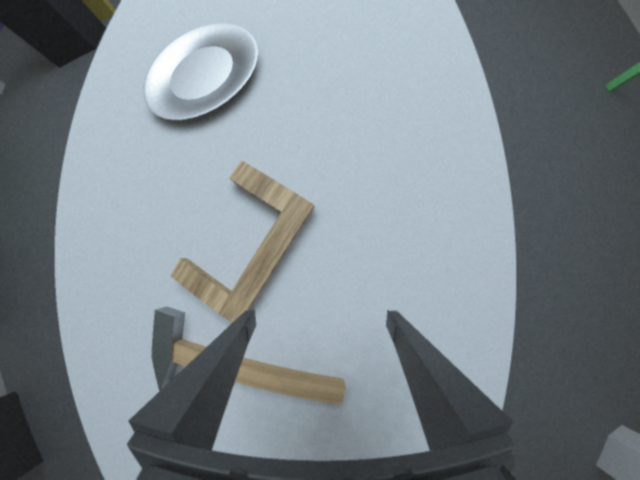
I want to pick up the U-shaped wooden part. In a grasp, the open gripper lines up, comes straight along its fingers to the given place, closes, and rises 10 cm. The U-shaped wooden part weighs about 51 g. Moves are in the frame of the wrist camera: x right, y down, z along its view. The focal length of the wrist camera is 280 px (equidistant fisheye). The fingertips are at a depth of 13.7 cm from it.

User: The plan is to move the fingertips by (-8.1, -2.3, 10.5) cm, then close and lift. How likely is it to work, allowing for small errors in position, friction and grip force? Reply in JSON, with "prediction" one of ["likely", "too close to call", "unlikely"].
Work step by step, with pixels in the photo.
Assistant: Open fingertips: (197, 258) and (266, 259)
Their height above the table: 1.2 cm
Way in: a finger hits the U-shaped wooden part at (265, 266).
Answer: {"prediction": "unlikely"}

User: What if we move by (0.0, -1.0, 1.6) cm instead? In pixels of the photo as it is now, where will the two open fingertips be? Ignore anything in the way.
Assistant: (261, 292) and (380, 292)

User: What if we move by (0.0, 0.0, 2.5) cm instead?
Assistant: (265, 306) and (376, 306)

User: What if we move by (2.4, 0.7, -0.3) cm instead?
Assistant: (301, 334) and (429, 330)

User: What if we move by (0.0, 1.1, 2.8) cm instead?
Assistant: (266, 322) and (375, 322)

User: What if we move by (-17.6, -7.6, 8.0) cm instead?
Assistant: (106, 202) and (158, 198)

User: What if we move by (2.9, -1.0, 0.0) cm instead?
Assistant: (311, 300) and (438, 297)

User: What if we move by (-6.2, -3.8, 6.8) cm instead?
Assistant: (198, 242) and (281, 242)

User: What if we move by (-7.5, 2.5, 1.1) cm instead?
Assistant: (150, 341) and (248, 353)
